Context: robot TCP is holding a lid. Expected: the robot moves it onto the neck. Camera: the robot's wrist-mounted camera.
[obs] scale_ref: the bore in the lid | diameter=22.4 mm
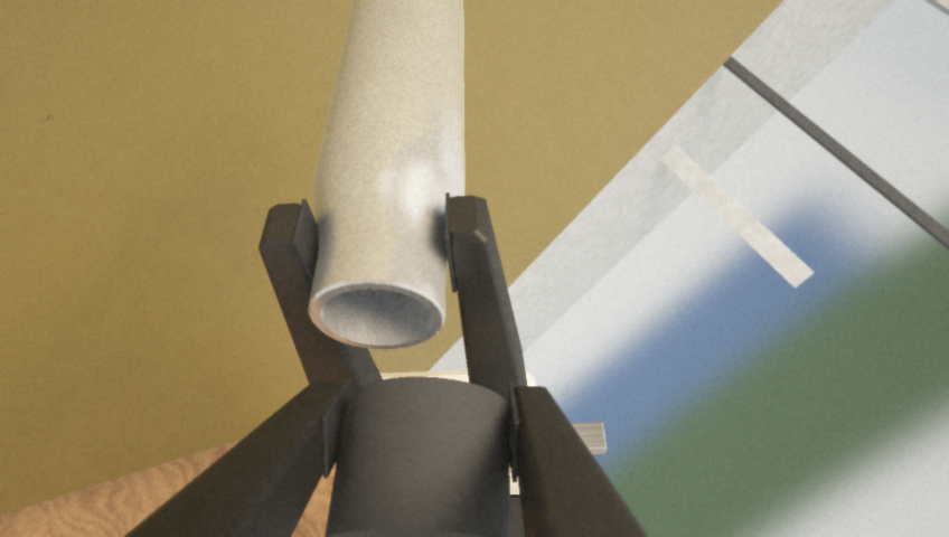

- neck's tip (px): [377, 319]
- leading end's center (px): [428, 406]
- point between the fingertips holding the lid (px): [429, 406]
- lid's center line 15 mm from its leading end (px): [421, 502]
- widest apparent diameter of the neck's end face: 131 px
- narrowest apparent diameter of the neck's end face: 65 px
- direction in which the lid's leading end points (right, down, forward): [0.02, -0.84, 0.55]
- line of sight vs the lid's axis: 71°
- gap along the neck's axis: 9.6 mm
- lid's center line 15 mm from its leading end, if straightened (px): [424, 501]
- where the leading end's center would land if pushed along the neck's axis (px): [430, 355]
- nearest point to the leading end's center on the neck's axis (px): [371, 375]
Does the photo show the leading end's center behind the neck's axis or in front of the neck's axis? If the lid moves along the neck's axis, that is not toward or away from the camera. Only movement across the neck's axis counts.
behind
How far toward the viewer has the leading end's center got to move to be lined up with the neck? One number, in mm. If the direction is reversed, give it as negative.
+11.6
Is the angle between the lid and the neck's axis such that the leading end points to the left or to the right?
right
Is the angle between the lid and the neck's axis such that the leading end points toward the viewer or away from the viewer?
toward
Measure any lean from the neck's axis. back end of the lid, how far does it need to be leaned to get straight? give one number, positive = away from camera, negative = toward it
-3°
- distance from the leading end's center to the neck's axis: 14.8 mm
